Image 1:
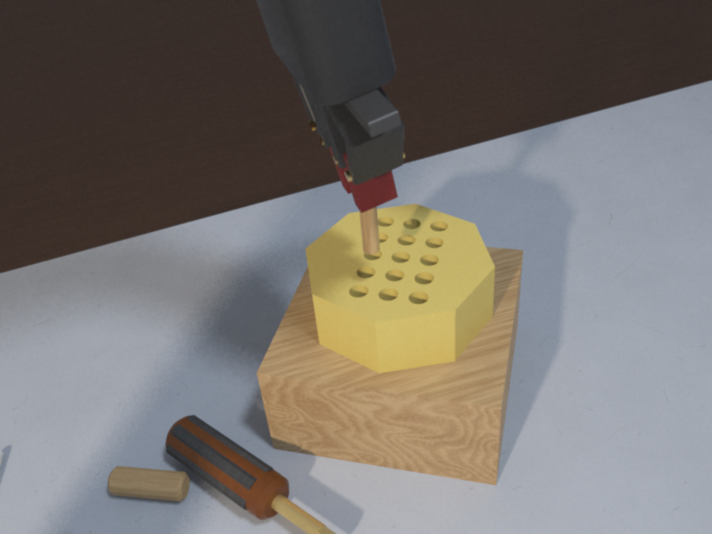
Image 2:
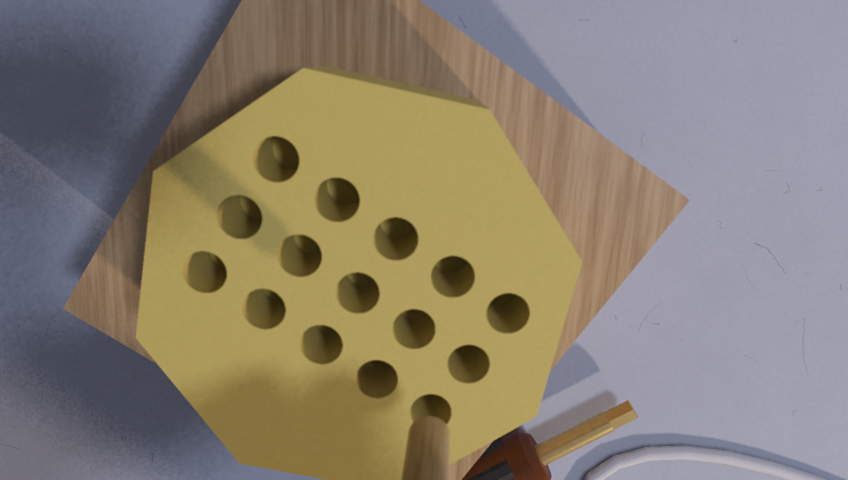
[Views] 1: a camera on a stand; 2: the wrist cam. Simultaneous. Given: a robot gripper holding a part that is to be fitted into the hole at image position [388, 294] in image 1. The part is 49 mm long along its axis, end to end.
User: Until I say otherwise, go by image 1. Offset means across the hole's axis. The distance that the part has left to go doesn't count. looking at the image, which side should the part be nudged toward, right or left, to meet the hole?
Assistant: right

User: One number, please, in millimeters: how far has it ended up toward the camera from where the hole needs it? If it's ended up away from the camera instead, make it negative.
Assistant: -7.0 mm

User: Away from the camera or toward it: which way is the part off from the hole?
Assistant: away

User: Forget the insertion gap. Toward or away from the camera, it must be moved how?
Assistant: Toward the camera

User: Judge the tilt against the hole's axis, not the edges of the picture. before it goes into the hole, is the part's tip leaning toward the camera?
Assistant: yes
